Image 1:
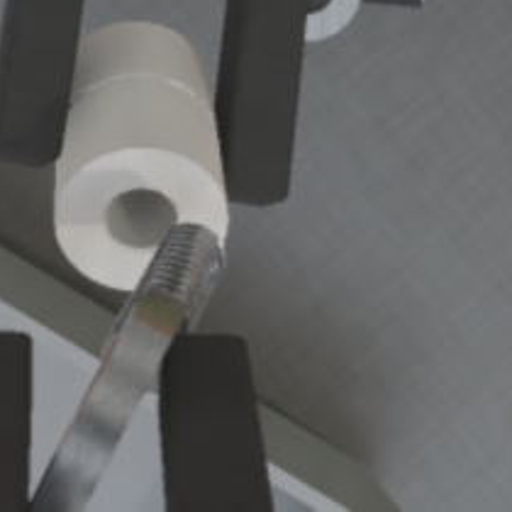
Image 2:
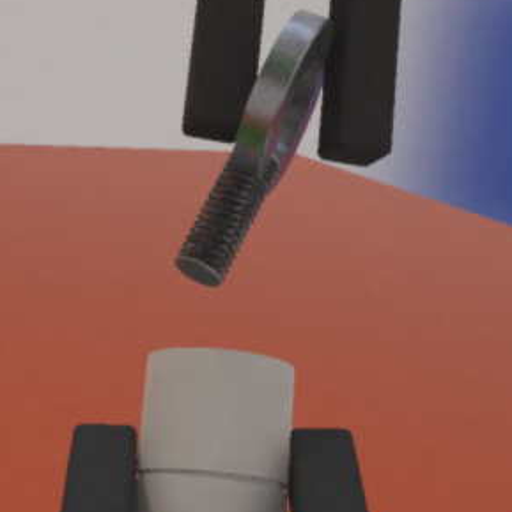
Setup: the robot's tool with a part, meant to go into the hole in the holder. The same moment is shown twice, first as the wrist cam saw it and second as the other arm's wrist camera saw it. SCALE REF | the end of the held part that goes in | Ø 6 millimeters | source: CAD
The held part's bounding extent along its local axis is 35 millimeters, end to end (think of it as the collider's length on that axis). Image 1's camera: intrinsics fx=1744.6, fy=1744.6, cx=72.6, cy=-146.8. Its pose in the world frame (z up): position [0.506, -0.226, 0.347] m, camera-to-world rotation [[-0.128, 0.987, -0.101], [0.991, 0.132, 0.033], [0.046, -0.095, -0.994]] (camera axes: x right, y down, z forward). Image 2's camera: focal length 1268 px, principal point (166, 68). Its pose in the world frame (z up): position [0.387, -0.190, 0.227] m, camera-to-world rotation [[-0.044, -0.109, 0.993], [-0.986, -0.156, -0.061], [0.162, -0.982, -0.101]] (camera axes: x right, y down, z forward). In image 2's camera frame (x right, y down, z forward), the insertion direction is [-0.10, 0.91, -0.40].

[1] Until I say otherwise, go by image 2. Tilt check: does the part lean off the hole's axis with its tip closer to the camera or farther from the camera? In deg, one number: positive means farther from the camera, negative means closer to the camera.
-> -6
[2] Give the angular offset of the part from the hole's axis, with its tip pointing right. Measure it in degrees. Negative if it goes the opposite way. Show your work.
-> Tip at (197, 273)
30 mm back along its center line: (305, 62)
If it were straight, that would be at (219, 29)
The difference has a component of 89.3 px right
At about 8.37 px/mm, that's 89.3 / 8.37 = 10.7 mm
Its tail end leans asin(10.7 / 30) = 21° that way, so its tip points left
=> -21
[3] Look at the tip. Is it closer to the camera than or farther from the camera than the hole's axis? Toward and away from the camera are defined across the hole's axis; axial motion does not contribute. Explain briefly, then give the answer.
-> Image 2: tip at (197, 273), hole at (220, 363)
Image 1: tip at (195, 249), hole at (141, 221)
Let g be the gap along the axis, d the offset away from image 2's camera, and s the offset to the right in image 2
s ≈ -3.4 mm
In image 2 it looks 9.4 mm out along the axis: 0.98 g - 0.19 d = 9.4
In image 1 it looks 2.7 mm out along the axis: 0.59 g + 0.76 d - 0.26 s = 2.7
Solving: g = 8.7 mm, d = -4.4 mm
=> Closer
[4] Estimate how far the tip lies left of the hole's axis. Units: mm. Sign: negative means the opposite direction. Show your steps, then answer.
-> Tip at (197, 273), hole at (220, 363)
Gap along the axis ≈ 8.7 mm
Pushed straight in, it lands at (190, 353)
Its miss has a component of 31.2 px left
Scale that way ≈ 9.23 px/mm
Offset = 31.2 / 9.23 = 3.4 mm
=> 3.4
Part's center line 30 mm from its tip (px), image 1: (68, 484)
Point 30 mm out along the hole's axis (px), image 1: (155, 453)
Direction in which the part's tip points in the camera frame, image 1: [0.37, -0.38, 0.85]
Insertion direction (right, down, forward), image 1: [0.00, -0.41, 0.91]
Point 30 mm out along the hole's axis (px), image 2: (240, 112)
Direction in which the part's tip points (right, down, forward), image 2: [-0.44, 0.78, -0.45]
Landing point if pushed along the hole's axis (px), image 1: (189, 190)
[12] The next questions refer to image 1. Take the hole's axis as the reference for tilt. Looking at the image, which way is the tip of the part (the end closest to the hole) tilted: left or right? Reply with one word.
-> right
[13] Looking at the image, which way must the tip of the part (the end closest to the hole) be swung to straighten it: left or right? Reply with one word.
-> left
